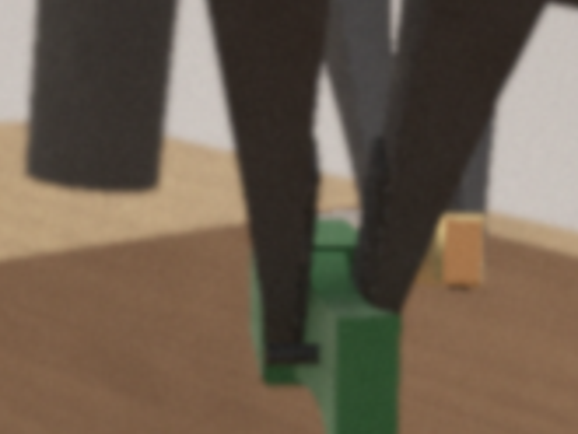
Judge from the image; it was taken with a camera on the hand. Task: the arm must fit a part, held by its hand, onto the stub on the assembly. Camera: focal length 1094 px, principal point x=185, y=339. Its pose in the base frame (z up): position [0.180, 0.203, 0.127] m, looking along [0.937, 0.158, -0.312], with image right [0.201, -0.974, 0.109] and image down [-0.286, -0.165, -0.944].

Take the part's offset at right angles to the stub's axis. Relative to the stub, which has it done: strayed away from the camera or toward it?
toward

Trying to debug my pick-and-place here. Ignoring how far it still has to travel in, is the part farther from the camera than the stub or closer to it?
Closer
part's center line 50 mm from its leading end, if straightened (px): x=504, y=304
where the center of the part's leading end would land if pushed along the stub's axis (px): x=275, y=276

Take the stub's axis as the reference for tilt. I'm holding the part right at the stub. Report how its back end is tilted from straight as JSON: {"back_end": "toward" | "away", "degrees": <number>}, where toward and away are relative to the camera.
{"back_end": "toward", "degrees": 13}

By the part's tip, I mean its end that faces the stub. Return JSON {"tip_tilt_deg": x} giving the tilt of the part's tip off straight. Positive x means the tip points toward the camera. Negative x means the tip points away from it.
{"tip_tilt_deg": -13}

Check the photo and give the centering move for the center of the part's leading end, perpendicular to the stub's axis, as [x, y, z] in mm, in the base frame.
[11.9, -24.2, 4.7]

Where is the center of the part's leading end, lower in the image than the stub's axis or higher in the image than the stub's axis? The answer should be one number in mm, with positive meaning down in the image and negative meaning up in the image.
5

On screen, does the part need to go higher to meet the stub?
Yes
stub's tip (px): x=462, y=250
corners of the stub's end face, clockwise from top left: x=444, y=218, x=483, y=219, x=480, y=282, x=442, y=281
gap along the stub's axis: 10 mm
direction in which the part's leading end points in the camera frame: [0.01, -0.22, 0.98]

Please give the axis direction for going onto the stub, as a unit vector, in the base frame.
[0.89, 0.39, -0.24]
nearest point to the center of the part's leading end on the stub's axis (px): x=498, y=251
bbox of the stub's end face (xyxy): [442, 218, 483, 282]

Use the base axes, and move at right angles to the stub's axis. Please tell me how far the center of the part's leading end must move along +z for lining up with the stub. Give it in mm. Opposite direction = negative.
5
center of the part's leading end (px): x=299, y=279

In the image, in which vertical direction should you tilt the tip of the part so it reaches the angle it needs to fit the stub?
Down
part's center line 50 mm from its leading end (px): x=356, y=383
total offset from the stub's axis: 27 mm
